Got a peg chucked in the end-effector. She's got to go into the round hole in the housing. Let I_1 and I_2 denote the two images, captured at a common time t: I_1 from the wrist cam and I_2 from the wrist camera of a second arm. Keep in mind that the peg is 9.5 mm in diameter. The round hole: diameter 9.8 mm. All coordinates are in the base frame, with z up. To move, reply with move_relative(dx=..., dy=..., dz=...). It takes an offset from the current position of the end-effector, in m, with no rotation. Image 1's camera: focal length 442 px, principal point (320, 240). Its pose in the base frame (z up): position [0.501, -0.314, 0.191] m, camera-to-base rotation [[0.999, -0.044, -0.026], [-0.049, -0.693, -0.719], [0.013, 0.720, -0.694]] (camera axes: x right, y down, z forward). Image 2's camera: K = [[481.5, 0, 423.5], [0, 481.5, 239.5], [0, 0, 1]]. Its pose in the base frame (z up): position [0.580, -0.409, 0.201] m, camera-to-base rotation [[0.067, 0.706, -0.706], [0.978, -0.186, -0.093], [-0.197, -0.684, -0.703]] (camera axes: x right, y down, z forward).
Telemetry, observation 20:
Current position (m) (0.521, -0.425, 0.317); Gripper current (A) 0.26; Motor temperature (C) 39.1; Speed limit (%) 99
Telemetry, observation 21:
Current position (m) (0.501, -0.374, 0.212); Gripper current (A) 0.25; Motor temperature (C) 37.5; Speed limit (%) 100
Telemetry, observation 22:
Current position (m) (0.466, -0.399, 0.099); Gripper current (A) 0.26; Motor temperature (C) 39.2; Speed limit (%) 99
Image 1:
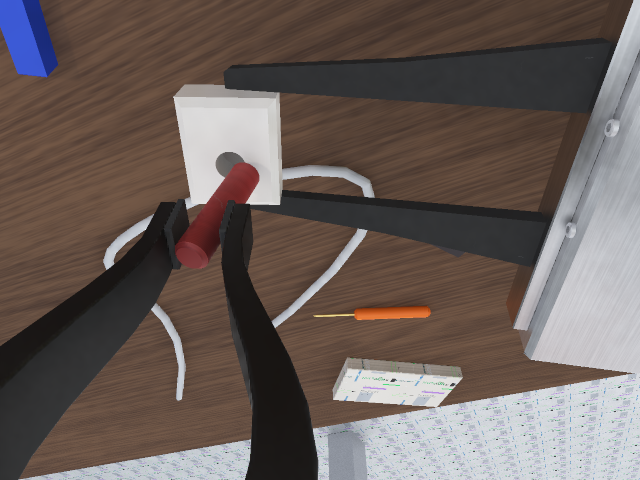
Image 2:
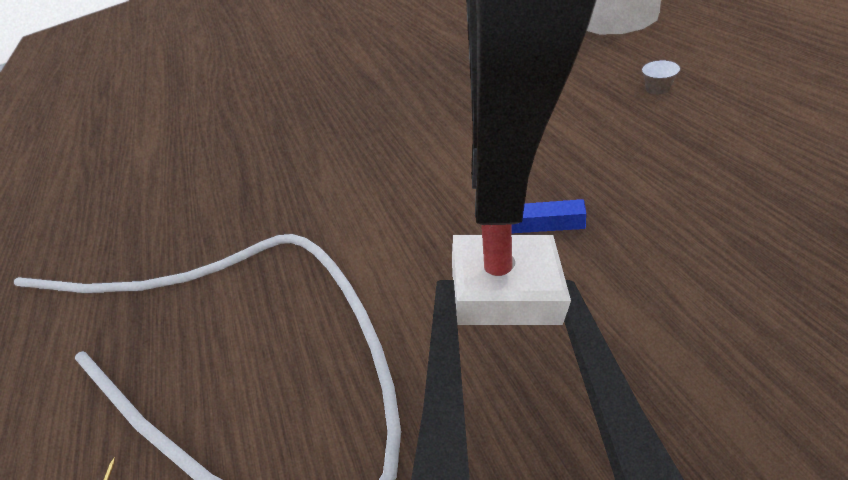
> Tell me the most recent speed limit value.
99%

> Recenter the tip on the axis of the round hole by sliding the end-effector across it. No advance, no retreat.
move_relative(dx=-0.005, dy=0.002, dz=0.000)

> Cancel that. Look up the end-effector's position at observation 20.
(0.521, -0.425, 0.317)

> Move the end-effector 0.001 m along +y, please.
move_relative(dx=0.000, dy=0.001, dz=0.000)
